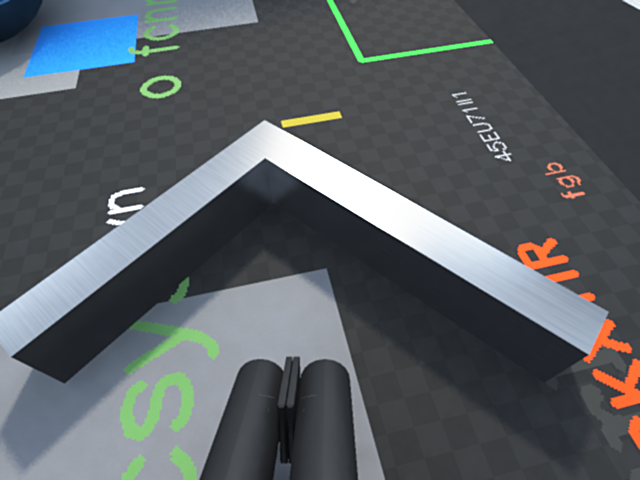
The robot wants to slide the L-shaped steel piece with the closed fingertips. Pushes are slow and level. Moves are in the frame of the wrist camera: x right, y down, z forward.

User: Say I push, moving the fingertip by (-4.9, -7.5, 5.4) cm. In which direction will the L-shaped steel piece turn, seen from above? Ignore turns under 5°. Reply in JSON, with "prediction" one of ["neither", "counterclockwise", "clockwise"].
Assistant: {"prediction": "clockwise"}

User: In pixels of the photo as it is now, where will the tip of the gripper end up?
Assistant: (183, 152)
